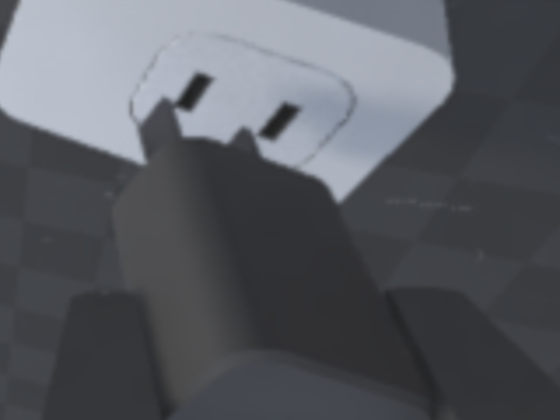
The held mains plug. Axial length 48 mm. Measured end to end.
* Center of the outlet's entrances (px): [235, 107]
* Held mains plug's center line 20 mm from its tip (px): [226, 227]
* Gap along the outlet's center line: 6.7 mm
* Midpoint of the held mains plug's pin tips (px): [193, 127]
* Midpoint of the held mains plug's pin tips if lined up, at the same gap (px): [232, 139]

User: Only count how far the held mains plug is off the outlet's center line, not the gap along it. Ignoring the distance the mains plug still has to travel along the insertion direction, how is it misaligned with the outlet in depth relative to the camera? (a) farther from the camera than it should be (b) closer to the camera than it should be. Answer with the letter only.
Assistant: b

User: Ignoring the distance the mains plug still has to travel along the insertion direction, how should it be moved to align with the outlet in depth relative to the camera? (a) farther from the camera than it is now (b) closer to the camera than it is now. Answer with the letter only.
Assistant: a

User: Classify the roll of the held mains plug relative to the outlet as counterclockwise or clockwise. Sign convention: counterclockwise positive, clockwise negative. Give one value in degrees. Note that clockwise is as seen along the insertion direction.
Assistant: -10

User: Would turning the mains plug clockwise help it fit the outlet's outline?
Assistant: No.
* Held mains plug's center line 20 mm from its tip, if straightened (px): [178, 236]
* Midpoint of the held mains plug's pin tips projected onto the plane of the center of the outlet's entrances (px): [197, 95]

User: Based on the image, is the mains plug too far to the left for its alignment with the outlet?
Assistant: Yes

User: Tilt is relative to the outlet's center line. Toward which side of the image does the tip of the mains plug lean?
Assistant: Left

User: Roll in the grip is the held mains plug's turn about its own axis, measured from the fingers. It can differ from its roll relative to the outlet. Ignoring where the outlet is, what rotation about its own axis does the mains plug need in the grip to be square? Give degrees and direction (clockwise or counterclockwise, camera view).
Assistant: 27° counterclockwise

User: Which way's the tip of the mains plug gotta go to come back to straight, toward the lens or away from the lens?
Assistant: Toward

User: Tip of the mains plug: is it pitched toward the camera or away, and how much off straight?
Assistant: Away, 5°
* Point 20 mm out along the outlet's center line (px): [225, 211]
